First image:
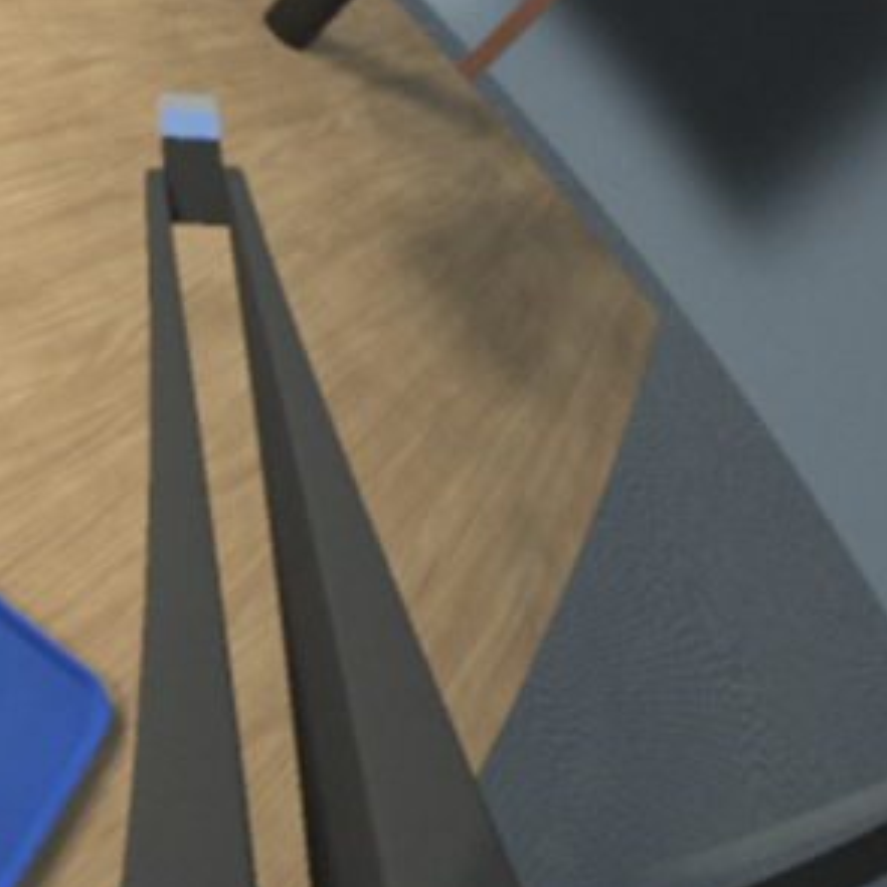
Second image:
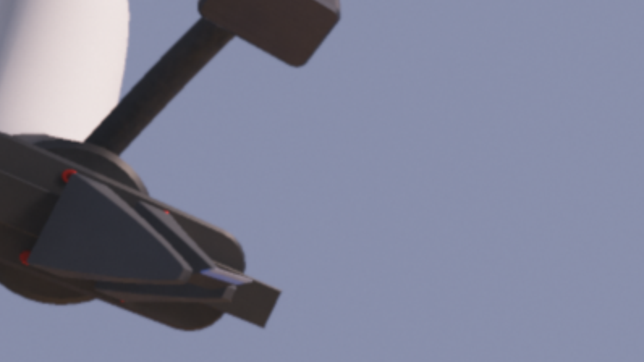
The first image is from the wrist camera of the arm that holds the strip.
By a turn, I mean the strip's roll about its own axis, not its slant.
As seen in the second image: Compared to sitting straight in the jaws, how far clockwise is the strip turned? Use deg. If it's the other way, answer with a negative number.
-5

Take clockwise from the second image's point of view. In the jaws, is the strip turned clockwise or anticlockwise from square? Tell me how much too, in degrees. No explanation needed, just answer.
Anticlockwise, 5°

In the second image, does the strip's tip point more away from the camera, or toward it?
Toward

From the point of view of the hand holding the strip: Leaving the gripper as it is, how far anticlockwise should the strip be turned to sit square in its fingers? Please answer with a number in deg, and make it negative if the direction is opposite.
5
